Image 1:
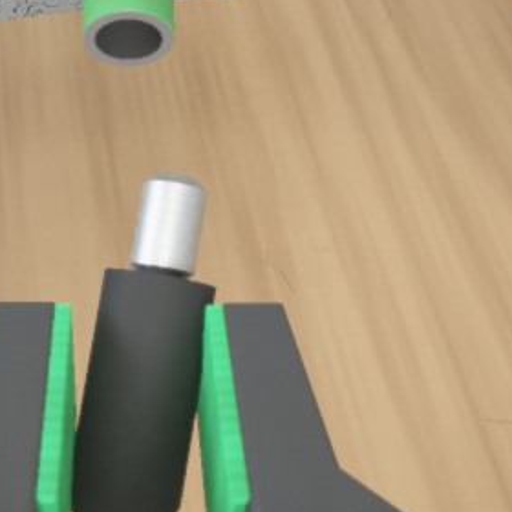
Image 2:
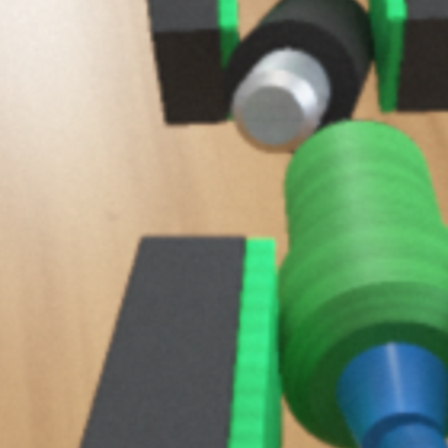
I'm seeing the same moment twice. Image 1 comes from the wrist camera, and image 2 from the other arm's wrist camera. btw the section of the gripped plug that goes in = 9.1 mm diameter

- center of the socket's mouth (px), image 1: (128, 40)
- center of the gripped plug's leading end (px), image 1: (177, 179)
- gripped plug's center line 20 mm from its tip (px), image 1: (153, 321)
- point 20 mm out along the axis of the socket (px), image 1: (128, 164)
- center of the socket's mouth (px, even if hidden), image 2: (356, 183)
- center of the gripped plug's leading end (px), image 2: (273, 115)
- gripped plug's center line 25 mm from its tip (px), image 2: (302, 69)
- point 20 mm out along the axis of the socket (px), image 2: (338, 84)
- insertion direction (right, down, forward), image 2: [0.09, 0.49, -0.87]
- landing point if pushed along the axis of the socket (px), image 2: (282, 220)
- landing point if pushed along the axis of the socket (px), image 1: (174, 54)
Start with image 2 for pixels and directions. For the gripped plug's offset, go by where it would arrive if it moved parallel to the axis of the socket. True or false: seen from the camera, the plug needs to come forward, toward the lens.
True
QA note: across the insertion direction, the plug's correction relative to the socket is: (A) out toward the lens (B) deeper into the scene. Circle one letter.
A
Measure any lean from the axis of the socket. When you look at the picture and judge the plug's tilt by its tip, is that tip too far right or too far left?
The tip is too far left.
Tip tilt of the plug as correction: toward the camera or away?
As correction, the tip should be tilted 16° away from the camera.
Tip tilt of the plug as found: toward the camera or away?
As found, the tip is tilted 16° toward the camera.
